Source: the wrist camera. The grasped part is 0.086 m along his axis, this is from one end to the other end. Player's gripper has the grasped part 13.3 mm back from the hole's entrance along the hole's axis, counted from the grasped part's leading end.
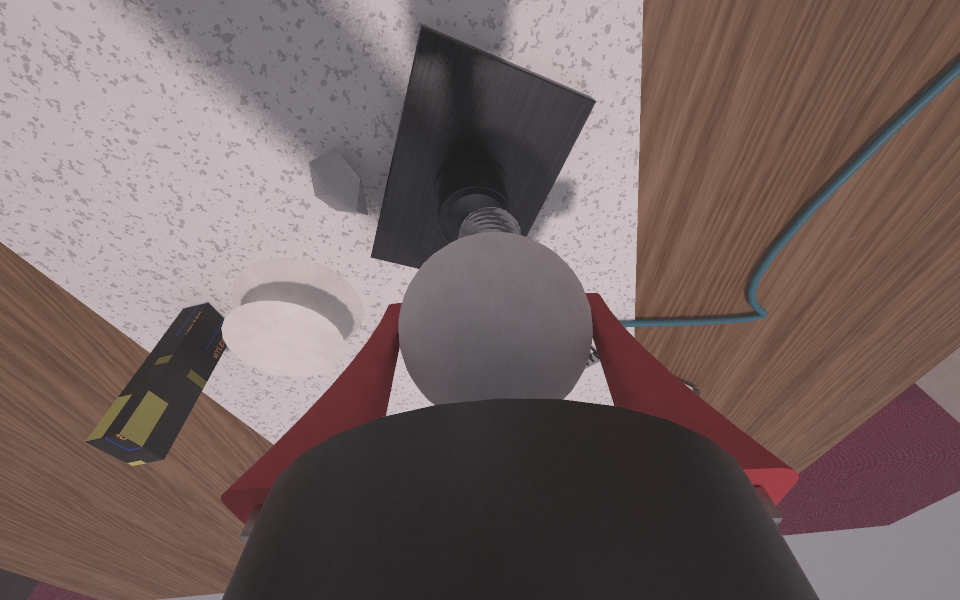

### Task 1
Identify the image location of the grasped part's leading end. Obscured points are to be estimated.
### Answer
[489, 234]
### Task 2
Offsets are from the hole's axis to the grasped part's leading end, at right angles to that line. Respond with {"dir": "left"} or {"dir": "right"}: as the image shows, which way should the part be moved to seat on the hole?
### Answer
{"dir": "left"}
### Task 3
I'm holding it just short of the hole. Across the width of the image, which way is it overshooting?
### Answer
To the right.
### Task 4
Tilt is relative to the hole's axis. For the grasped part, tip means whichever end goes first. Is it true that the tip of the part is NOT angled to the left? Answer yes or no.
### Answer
yes
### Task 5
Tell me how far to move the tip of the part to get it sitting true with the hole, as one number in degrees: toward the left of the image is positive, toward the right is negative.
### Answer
3°
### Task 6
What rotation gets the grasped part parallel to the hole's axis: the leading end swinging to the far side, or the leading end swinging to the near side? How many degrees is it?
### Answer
Near side, 5 degrees
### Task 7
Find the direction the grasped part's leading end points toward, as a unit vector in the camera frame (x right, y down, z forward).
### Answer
[-0.01, -0.60, 0.80]
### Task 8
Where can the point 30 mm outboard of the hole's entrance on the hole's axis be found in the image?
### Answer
[481, 262]
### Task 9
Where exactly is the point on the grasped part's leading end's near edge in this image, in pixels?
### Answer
[486, 208]
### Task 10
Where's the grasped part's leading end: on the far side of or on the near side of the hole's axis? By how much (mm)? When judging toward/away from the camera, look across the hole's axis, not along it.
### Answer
Near side, 1 mm
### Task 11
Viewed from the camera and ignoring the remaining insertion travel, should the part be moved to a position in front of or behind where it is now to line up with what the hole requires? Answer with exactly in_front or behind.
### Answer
behind
